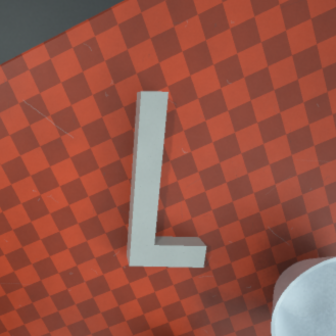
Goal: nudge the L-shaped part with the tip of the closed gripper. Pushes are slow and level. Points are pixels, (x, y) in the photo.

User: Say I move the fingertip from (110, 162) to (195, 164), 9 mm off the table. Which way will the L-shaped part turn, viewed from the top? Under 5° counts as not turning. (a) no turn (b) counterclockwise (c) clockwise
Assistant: c
